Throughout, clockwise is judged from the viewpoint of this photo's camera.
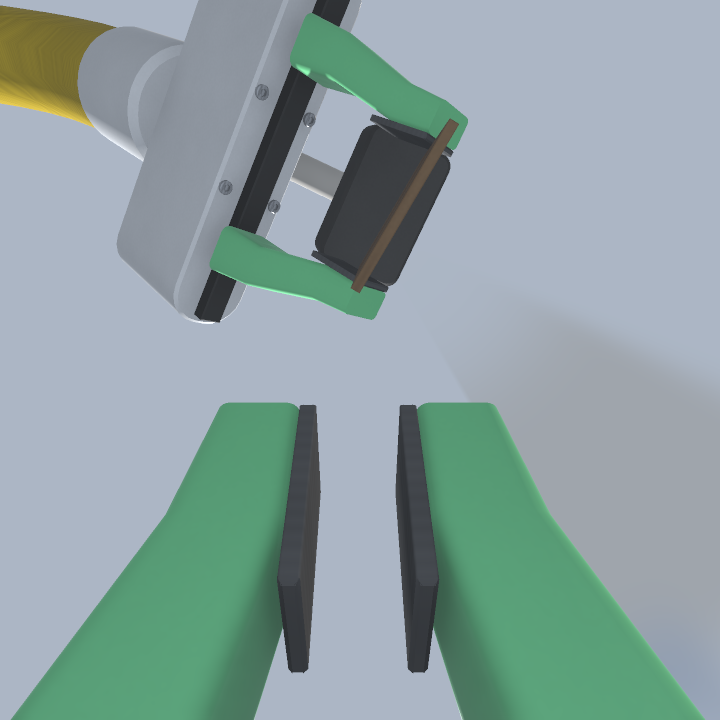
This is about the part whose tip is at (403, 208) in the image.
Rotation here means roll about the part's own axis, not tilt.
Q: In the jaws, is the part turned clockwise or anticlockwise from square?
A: Clockwise

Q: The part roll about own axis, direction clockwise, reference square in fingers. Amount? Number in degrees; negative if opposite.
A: 6
